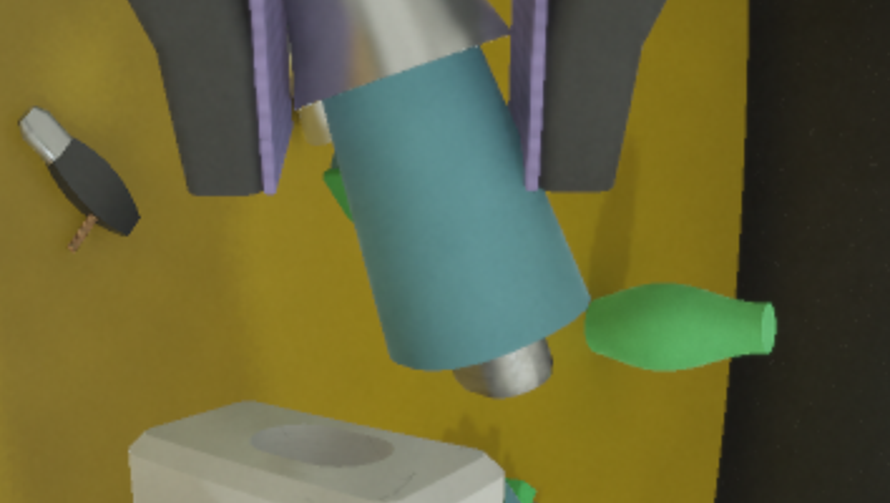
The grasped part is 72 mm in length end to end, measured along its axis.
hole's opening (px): (320, 444)
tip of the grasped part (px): (506, 379)
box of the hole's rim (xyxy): [249, 424, 393, 467]
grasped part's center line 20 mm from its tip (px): (454, 230)
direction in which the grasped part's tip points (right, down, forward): [0.33, 0.93, 0.14]
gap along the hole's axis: 4.5 mm
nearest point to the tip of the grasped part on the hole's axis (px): (319, 407)
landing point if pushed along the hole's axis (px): (505, 413)

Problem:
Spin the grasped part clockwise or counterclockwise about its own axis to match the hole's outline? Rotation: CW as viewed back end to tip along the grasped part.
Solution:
counterclockwise

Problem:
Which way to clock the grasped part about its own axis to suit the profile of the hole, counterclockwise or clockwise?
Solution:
counterclockwise

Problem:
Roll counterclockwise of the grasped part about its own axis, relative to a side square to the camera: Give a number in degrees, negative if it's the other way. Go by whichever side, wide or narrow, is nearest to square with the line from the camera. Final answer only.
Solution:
26

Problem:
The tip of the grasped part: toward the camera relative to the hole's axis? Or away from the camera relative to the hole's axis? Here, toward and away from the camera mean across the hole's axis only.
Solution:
away

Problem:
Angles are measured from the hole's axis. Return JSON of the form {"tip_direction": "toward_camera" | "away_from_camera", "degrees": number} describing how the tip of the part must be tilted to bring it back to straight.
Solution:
{"tip_direction": "toward_camera", "degrees": 4}

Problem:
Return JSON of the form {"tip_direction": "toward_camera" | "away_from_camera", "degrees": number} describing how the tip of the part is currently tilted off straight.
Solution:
{"tip_direction": "away_from_camera", "degrees": 4}

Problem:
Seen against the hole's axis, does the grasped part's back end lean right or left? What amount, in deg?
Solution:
left, 19 degrees

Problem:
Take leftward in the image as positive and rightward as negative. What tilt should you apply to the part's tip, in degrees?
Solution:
19°

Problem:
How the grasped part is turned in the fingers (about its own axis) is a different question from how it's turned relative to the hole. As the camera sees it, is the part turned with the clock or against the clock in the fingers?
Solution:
against

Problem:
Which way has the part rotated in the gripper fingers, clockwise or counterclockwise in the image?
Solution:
Counterclockwise
